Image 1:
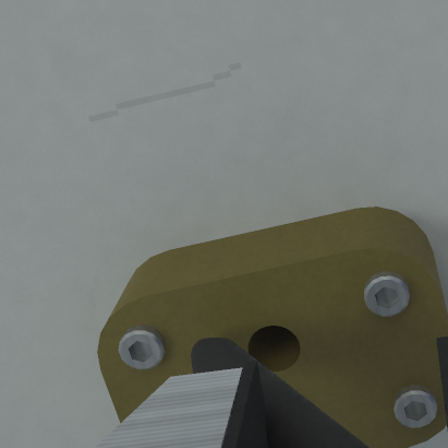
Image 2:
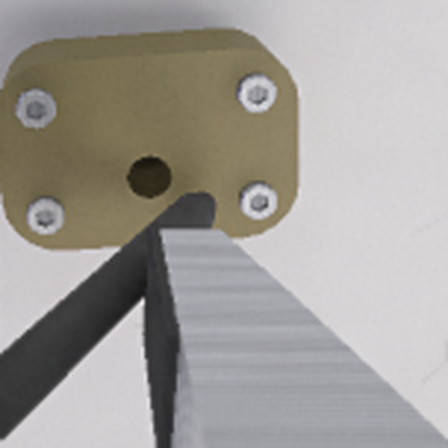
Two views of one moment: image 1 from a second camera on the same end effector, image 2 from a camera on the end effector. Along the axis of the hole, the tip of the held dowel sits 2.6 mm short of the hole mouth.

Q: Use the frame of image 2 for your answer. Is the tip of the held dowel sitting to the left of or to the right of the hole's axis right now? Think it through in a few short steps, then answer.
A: Tip at (205, 203), hole at (149, 177)
Gap along the axis ≈ 2.6 mm
Pushed straight in, it lands at (202, 194)
Its miss has a component of 46.1 px right
Scale that way ≈ 7.9 px/mm
Offset = 46.1 / 7.9 = 5.8 mm
Answer: Right
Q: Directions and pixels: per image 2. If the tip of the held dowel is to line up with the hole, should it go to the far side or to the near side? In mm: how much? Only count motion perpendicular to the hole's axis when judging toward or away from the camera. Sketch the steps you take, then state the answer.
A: Image 2: tip at (205, 203), hole at (149, 177)
Image 1: tip at (204, 351), hole at (274, 348)
Let g be the gap along the axis, d the offset away from image 2's camera, and s the offset to the right in image 2
s ≈ 5.8 mm
In image 2 it looks 4.4 mm out along the axis: 0.41 g + 0.91 d - 0.07 s = 4.4
In image 1 it looks 1.5 mm out along the axis: 0.51 g - 0.69 d + 0.51 s = 1.5
Solving: g = 2.7 mm, d = 4.1 mm
Answer: Near side, 4.1 mm
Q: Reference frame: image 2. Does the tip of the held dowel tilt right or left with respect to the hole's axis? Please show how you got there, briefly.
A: Tip at (205, 203)
30 mm back along its center line: (70, 330)
If it were straight, that would be at (257, 353)
The difference has a component of 176.7 px left
At about 11.11 px/mm, that's 176.7 / 11.11 = 15.9 mm
Its back end leans asin(15.9 / 30) = 32° that way, so its tip points right
Answer: Right
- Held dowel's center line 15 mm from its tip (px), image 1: (268, 405)
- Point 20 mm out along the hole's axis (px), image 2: (166, 257)
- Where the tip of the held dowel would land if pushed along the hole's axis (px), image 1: (208, 339)
